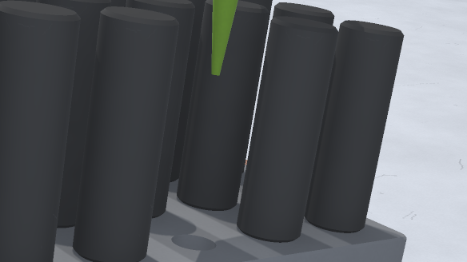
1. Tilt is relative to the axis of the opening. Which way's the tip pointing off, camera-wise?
Toward the camera.

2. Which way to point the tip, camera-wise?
Away from the camera.

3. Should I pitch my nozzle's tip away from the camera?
Yes.

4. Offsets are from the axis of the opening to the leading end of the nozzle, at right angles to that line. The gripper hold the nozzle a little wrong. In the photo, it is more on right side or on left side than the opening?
Left side

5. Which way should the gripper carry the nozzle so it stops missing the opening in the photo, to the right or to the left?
It should carry it to the right.

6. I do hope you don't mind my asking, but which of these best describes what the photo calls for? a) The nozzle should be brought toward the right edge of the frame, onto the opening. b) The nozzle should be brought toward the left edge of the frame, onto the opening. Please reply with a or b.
a
